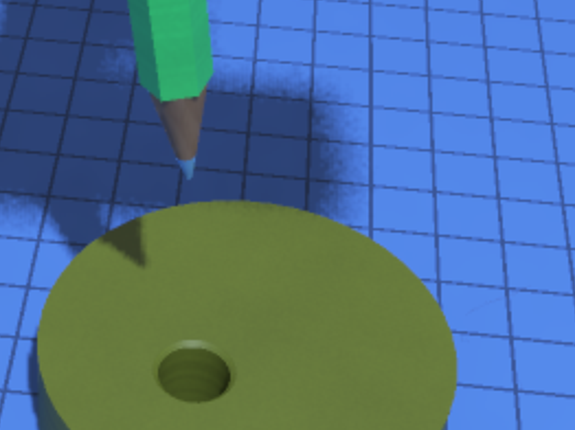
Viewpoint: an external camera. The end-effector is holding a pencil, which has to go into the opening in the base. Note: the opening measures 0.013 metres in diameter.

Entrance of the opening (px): [194, 370]
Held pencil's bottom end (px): [188, 176]
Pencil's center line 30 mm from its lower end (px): [169, 20]
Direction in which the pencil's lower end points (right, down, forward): [0.13, 0.64, 0.75]
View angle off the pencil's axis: 47 degrees
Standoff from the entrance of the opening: 45.1 mm
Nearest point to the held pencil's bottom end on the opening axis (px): [213, 180]
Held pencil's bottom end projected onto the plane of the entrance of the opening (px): [172, 367]
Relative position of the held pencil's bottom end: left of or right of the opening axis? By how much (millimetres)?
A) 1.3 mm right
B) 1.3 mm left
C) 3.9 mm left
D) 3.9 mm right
C
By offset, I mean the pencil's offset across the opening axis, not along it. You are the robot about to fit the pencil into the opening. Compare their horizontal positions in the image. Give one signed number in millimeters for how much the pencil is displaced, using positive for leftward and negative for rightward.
+3.9 mm
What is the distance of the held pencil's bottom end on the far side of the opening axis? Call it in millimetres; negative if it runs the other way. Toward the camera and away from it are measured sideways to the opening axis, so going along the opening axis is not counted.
0.2
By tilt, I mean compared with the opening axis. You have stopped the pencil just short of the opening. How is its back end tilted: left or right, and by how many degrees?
Left, 8°
